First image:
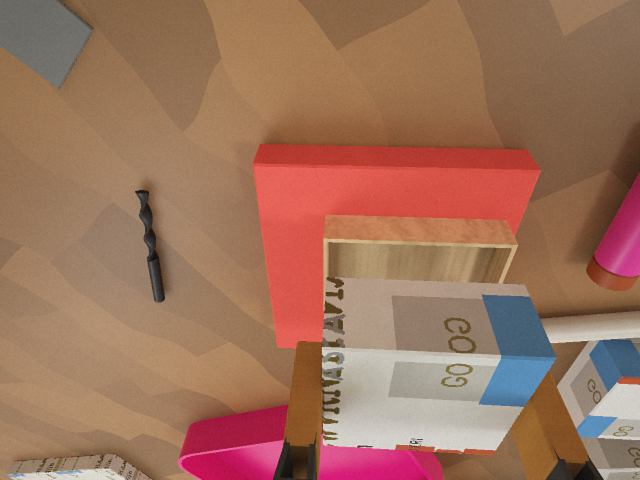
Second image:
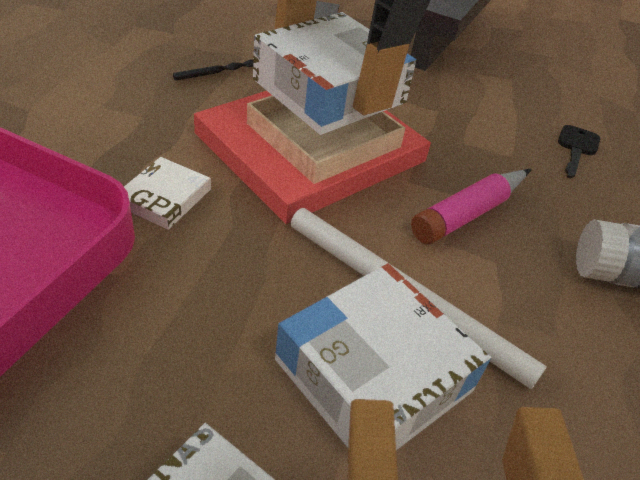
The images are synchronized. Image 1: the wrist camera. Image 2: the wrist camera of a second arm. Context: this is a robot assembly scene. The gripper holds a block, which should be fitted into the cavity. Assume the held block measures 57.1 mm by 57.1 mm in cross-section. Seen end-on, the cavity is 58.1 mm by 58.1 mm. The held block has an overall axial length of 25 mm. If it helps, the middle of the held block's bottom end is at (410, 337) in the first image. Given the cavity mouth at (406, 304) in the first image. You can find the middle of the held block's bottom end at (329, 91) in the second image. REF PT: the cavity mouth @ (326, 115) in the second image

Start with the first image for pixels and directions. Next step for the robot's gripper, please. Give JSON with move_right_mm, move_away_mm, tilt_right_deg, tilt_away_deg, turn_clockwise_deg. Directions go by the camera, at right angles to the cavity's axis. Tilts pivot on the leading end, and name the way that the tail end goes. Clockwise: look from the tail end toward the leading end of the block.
{"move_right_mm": 0.1, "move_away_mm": 0.0, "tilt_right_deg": 0, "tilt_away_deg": 0, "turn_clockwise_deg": 0}

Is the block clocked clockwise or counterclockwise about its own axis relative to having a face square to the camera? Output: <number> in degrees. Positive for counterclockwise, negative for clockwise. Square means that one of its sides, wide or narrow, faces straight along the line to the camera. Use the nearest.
-12
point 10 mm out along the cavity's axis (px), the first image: (409, 327)
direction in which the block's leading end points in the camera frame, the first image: [0.06, -0.65, 0.76]
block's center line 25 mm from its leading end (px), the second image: (335, 47)
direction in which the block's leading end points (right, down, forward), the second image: [-0.09, 0.70, 0.71]
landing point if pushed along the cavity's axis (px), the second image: (326, 115)
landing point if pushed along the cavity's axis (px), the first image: (406, 304)

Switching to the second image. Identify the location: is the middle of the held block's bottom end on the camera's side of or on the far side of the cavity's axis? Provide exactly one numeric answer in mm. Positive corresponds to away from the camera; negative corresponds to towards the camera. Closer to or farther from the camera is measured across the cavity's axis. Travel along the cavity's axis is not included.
0
